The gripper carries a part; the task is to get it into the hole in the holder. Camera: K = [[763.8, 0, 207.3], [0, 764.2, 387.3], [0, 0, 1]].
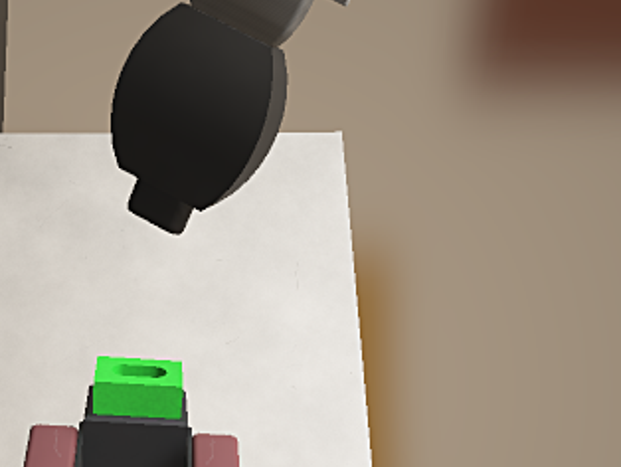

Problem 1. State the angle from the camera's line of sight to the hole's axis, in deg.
63 deg
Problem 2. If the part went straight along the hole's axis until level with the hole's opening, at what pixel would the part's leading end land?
(141, 399)
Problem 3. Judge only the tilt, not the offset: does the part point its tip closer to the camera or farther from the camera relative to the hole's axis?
farther
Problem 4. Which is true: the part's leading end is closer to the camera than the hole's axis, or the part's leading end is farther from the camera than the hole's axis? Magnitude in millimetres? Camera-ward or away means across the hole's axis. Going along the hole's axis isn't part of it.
closer, 11.0 mm
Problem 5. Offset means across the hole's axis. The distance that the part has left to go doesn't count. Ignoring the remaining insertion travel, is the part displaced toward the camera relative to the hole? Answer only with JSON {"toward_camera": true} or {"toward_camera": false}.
{"toward_camera": true}
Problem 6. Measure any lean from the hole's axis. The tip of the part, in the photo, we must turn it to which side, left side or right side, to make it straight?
right
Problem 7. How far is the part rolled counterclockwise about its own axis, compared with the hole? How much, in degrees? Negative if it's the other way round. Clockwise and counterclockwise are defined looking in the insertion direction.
-22
